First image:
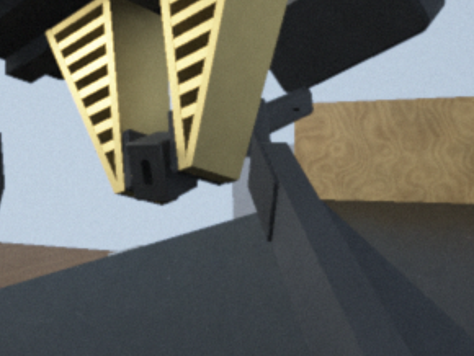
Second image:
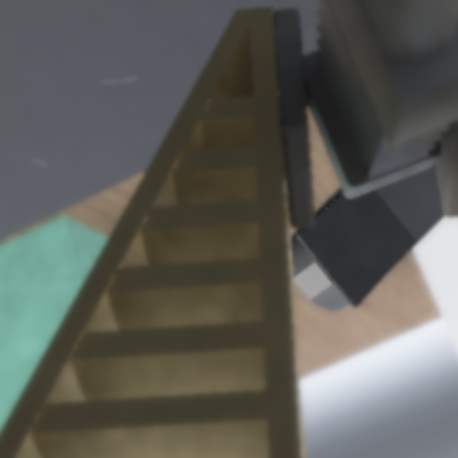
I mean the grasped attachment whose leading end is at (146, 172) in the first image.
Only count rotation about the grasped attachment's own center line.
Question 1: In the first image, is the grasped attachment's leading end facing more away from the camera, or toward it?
toward
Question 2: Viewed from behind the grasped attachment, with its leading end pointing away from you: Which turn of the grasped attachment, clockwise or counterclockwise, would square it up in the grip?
clockwise
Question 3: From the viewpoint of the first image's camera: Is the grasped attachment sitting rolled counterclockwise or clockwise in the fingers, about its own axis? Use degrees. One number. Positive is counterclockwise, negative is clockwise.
-17
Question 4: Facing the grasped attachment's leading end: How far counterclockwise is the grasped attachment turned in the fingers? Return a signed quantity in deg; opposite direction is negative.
-17
